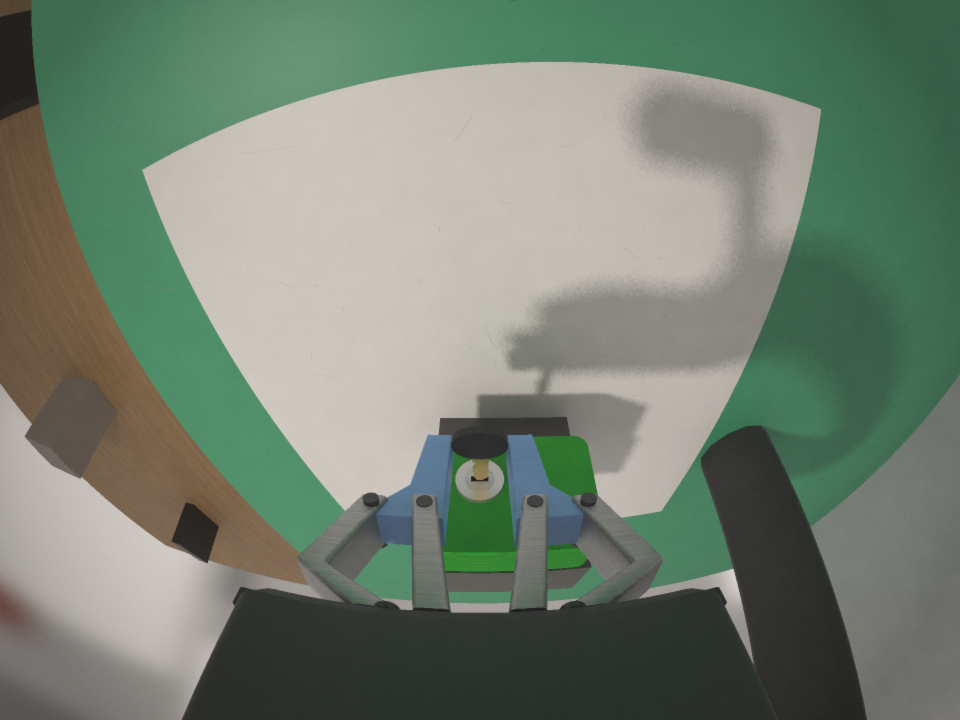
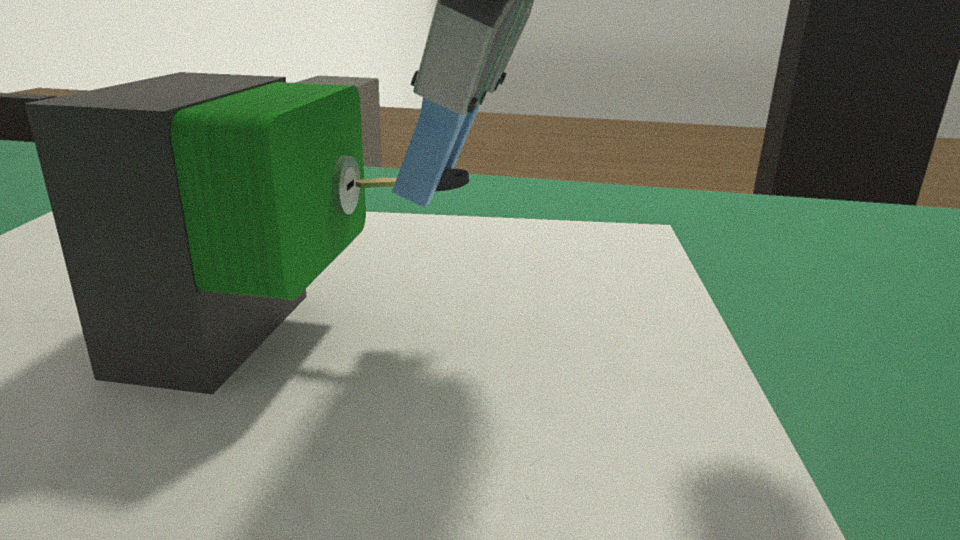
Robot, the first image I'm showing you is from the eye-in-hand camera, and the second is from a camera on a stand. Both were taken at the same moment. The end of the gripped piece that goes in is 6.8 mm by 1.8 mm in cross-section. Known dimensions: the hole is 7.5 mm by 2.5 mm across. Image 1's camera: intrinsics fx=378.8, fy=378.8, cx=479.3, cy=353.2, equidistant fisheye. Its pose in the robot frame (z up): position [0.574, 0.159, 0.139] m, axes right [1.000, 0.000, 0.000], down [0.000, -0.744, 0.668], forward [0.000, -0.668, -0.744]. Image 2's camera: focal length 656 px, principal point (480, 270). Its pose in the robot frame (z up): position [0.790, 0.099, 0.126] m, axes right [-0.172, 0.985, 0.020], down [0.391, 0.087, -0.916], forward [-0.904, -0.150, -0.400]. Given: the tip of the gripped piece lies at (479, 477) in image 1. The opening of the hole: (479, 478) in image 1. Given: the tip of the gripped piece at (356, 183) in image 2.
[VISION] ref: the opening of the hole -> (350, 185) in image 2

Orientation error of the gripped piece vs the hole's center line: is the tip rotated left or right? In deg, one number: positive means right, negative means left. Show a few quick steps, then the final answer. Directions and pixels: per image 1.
Tip at (479, 477)
30 mm back along its center line: (479, 444)
If it were straight, that would be at (479, 436)
The difference has a component of 0.2 px right
At about 2.83 px/mm, that's 0.2 / 2.83 = 0.1 mm
Its rear end leans asin(0.1 / 30) = 0° that way
Final answer: 0
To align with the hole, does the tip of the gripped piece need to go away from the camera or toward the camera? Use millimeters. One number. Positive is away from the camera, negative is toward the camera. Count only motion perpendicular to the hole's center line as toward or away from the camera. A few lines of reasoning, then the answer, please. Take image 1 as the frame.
Image 1: tip at (479, 477), hole at (479, 478)
Image 2: tip at (356, 183), hole at (350, 185)
Let g be the gap along the axis, d the offset away from image 1's camera, and s the offset to the right in image 1
s ≈ 0.0 mm
In image 1 it looks 0.4 mm out along the axis: 0.49 g + 0.87 d = 0.4
In image 2 it looks 2.2 mm out along the axis: 0.94 g + 0.1 d - 0.33 s = 2.2
Solving: g = 2.4 mm, d = -0.9 mm
Final answer: 0.9
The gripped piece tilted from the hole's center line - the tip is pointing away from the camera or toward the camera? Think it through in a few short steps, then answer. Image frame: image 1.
If it were straight, the gripped piece would be seen about 29° from end-on
It's seen about 23° from end-on
Its rear end leans 29 - 23 = 6° toward the camera, so its tip points away from the camera
Final answer: away
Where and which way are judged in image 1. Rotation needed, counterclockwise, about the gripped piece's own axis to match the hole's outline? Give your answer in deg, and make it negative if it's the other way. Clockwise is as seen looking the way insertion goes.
0
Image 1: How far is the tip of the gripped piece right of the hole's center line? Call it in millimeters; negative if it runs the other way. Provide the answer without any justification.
0.0
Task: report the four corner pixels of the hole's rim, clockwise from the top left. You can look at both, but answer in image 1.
(470, 476), (488, 476), (488, 481), (470, 481)
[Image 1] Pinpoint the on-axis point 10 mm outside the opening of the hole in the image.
(479, 466)
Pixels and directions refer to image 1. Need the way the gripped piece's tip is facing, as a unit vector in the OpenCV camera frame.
[0.00, 0.67, 0.75]
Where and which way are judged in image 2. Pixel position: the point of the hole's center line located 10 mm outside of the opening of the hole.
(377, 187)
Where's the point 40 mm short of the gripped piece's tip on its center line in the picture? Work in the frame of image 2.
(466, 178)
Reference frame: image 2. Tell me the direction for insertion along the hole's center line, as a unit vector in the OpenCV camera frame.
[-0.98, -0.09, 0.15]
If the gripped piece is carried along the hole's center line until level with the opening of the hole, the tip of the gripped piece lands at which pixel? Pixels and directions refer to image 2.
(350, 182)
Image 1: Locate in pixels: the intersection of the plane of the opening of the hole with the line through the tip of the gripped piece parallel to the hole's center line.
(479, 480)
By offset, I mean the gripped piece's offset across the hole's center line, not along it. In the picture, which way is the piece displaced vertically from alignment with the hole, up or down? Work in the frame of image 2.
Up
